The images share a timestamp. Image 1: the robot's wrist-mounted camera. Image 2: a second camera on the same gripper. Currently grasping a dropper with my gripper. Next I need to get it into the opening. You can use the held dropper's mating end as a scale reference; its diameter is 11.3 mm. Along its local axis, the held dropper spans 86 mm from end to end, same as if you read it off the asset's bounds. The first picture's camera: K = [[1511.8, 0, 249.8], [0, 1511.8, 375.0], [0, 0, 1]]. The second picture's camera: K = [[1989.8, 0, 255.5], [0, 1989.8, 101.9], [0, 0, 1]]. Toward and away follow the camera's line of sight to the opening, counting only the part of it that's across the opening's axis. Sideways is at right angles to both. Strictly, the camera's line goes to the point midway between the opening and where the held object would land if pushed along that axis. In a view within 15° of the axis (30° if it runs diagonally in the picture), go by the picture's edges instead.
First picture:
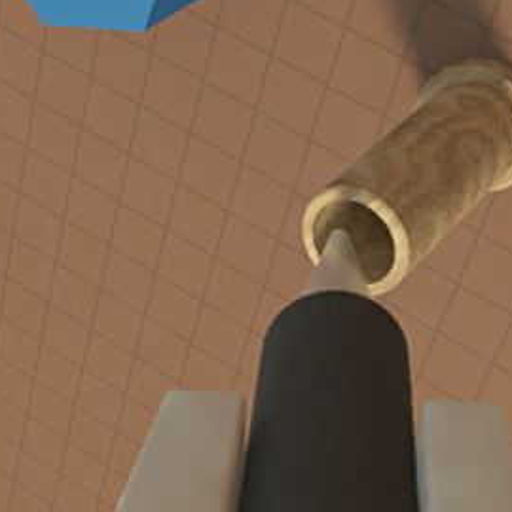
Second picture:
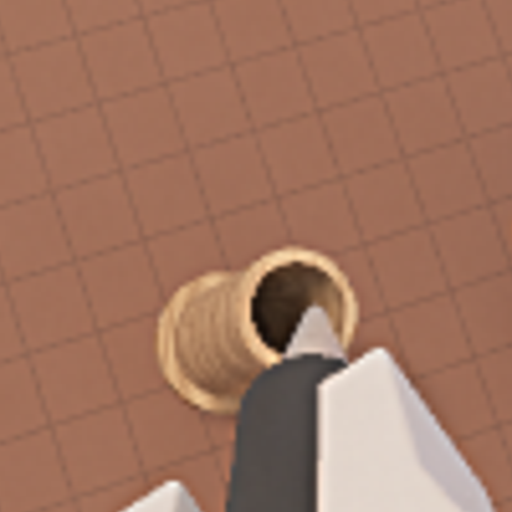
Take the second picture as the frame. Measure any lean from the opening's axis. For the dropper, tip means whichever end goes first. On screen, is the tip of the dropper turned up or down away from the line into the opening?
up
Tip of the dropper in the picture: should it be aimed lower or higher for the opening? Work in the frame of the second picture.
lower
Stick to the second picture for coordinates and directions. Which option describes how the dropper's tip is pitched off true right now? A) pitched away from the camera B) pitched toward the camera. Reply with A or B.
A
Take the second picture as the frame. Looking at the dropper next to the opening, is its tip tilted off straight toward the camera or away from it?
Its tip is tilted off away from the camera.
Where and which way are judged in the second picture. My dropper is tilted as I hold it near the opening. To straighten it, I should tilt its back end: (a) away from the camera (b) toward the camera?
a
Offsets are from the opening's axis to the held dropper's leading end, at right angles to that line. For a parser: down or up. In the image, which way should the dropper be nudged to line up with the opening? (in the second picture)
up
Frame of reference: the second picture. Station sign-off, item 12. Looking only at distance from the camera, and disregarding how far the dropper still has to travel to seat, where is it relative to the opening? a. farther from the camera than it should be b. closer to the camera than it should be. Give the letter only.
a
